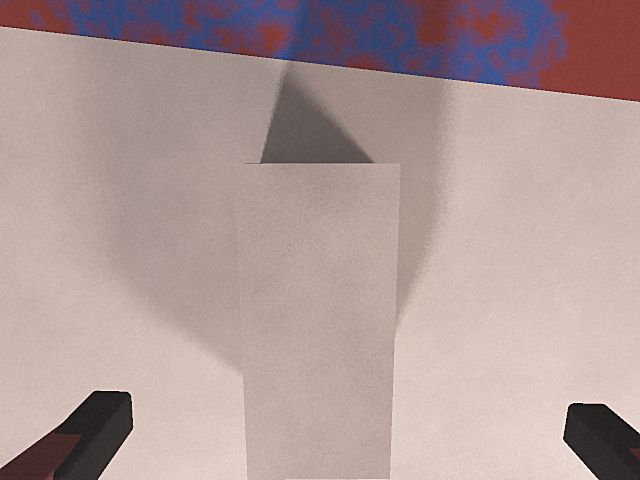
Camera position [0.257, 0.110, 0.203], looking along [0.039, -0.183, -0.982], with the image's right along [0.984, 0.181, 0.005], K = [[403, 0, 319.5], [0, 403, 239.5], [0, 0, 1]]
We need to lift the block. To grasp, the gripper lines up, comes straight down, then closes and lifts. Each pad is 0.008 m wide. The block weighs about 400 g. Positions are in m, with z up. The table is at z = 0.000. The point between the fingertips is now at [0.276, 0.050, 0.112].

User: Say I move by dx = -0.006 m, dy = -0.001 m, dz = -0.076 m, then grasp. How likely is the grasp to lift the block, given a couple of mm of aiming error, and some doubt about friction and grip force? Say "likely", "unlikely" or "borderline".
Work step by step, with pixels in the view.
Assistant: Open fingertips: [198, 306] and [446, 313]
Their height above the table: 0.036 m
Way in: clear.
The fingers overlap it by 0.026 m from their tips.
Width at the pads: 0.056 m
Once gripped, the pads press on it head-on.
Weight: about 400 g
Center of mass: [318, 304], 0.003 m horizontally from the middle of where it's gripped
The pads can hold that.
Answer: likely
